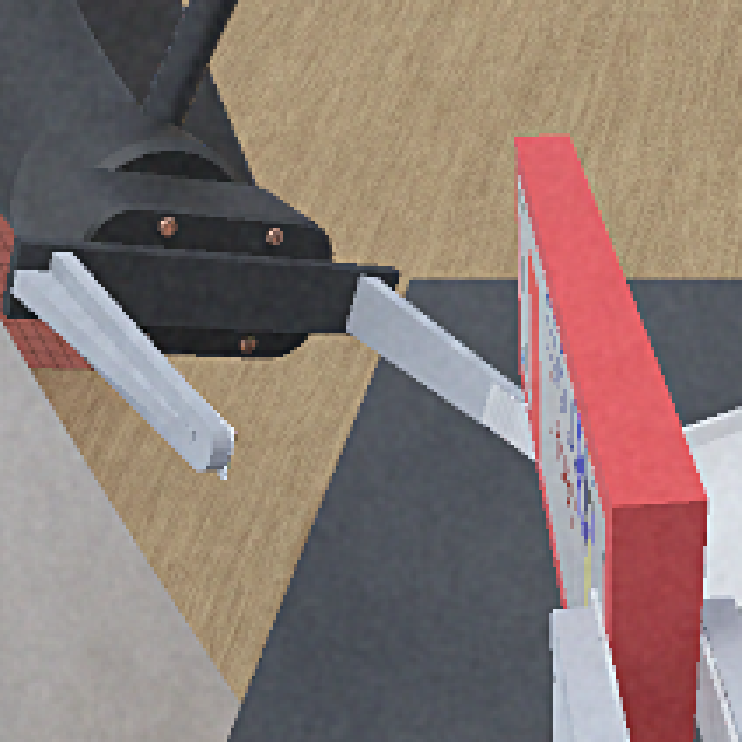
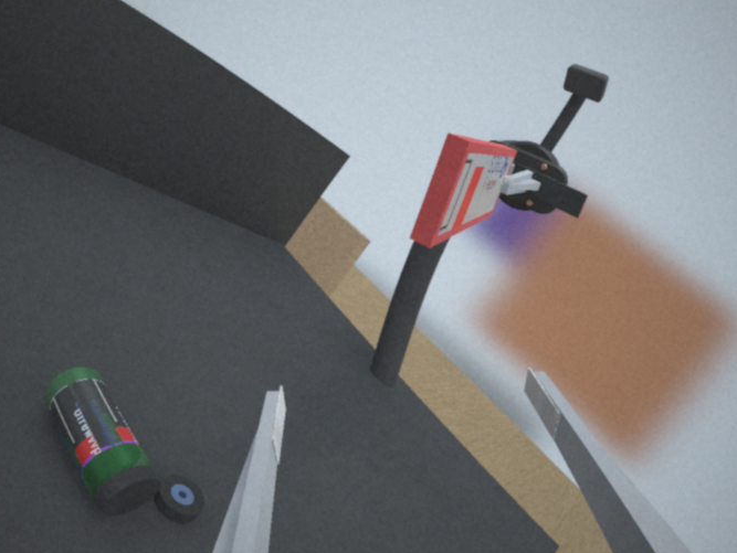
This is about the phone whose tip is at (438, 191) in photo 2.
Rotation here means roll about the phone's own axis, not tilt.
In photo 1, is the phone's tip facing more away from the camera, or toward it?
away
